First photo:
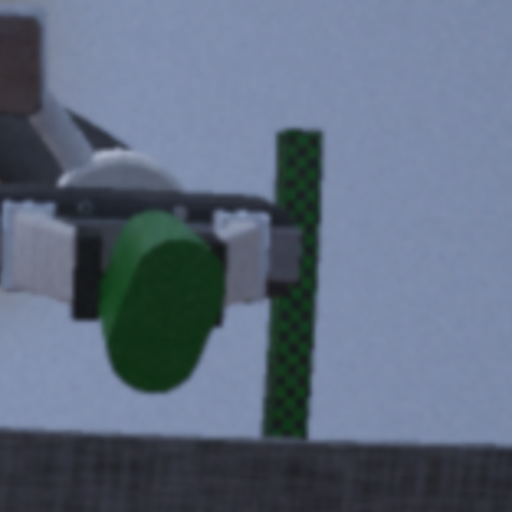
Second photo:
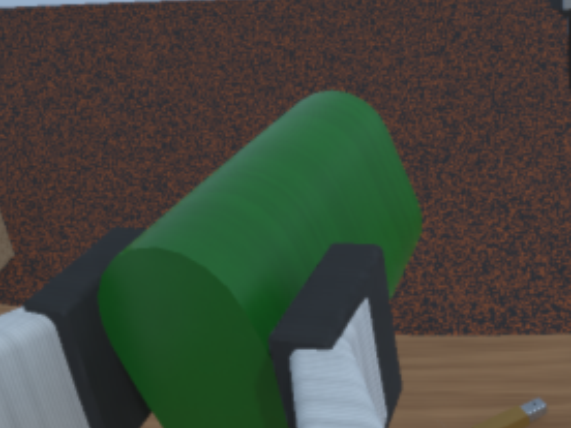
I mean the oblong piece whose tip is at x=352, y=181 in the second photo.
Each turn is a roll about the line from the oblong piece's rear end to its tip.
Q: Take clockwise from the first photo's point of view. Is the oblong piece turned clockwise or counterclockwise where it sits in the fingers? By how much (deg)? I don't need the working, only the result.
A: 18° clockwise

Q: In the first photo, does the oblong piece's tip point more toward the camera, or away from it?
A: toward

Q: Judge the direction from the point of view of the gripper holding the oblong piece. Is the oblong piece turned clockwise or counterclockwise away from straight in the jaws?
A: counterclockwise
